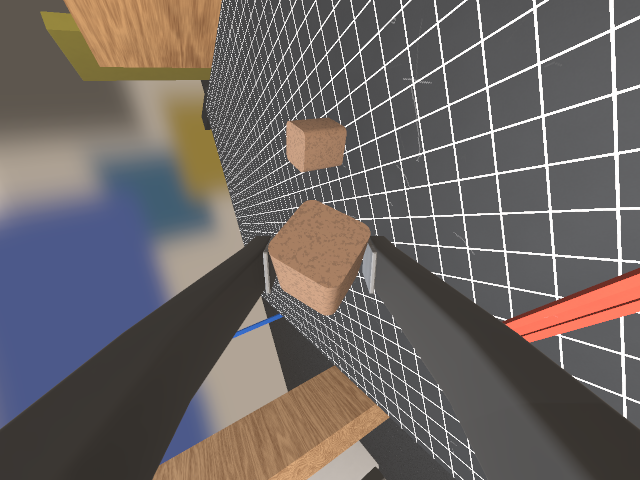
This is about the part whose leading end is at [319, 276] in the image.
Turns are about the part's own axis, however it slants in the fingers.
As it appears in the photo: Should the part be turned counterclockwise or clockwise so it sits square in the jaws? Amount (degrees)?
Counterclockwise, 31.8 degrees

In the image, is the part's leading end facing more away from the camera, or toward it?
Away

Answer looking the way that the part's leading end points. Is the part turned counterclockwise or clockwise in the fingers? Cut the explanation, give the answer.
Clockwise

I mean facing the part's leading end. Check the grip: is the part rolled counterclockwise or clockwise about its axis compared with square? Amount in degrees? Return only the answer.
Counterclockwise, 31.8 degrees

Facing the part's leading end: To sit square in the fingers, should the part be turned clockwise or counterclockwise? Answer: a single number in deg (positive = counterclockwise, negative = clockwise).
-31.8
